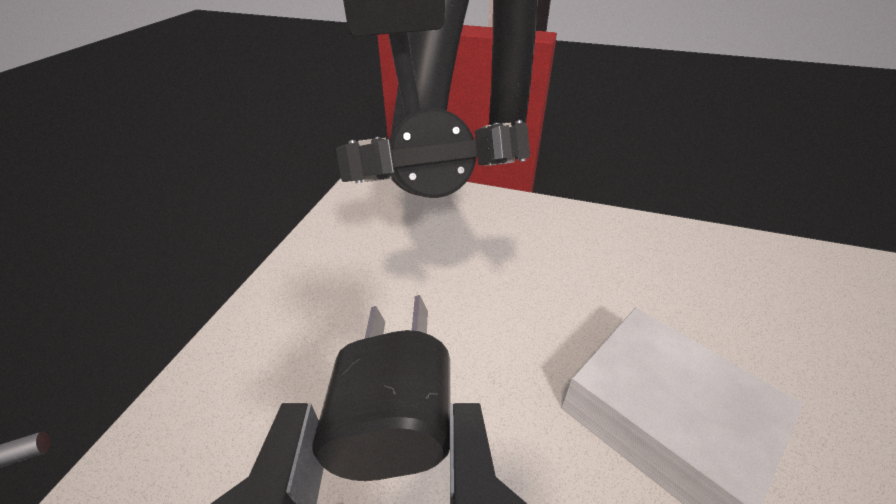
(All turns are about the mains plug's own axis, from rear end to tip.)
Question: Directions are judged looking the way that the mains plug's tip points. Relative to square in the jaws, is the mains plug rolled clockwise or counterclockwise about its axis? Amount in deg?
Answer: Counterclockwise, 18 degrees
